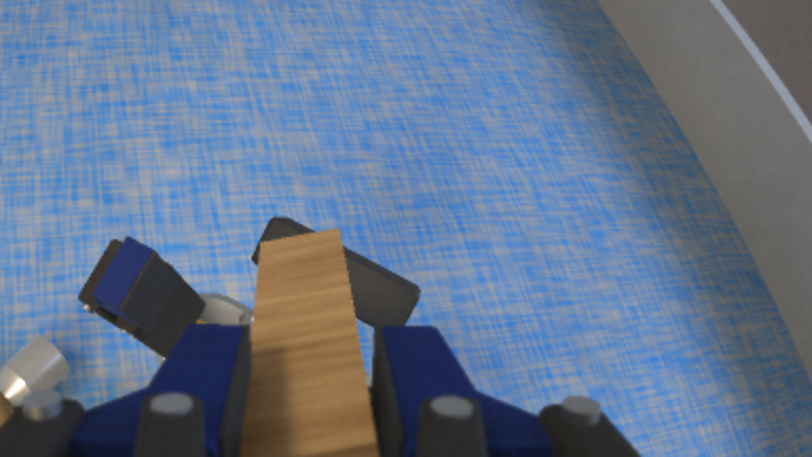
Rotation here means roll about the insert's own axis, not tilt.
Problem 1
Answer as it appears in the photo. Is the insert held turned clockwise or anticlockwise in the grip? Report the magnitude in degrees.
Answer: anticlockwise, 11.2°
